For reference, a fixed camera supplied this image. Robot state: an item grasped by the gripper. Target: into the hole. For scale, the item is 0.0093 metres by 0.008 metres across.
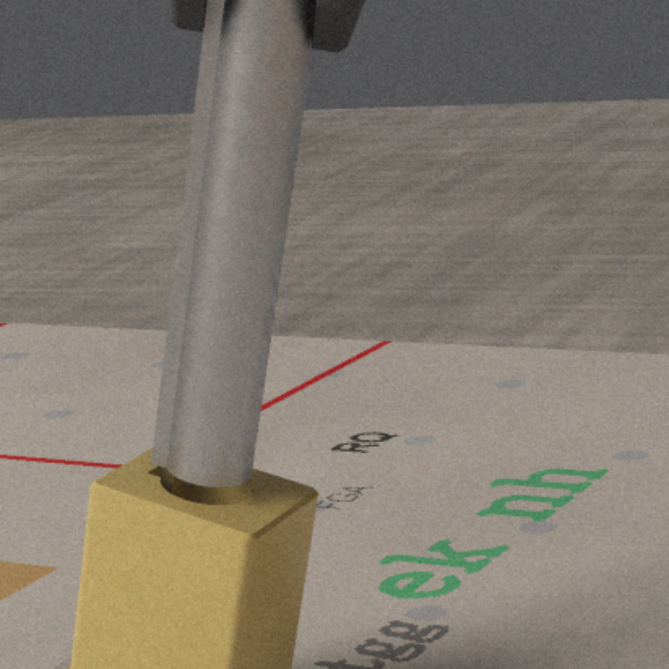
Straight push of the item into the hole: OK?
Not yet. Turn the item 22° clockwise, as seen from its tail end. Then guide it straight in.
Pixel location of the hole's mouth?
[206, 485]
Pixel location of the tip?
[208, 469]
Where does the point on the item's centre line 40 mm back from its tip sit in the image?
[266, 38]
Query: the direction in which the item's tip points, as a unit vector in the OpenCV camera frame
[-0.13, 0.90, 0.42]
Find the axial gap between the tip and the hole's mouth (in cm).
0.2 cm
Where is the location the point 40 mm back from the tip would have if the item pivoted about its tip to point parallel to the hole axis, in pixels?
[266, 38]
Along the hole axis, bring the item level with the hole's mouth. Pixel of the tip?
[206, 485]
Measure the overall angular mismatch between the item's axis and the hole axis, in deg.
0°
